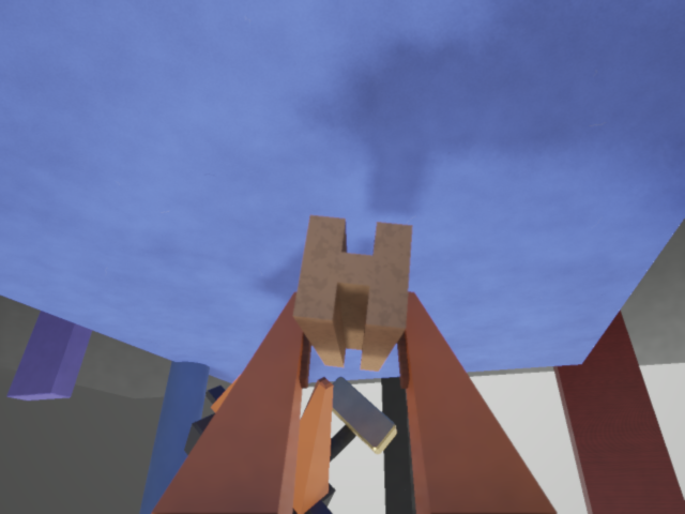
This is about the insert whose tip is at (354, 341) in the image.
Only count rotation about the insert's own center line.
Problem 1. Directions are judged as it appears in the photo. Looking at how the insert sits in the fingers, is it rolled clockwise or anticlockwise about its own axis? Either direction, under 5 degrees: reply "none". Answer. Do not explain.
Clockwise
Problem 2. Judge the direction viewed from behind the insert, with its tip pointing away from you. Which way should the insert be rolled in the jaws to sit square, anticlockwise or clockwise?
Anticlockwise
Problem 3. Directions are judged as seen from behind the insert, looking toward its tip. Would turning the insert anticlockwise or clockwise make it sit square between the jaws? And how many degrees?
Anticlockwise, 6 degrees
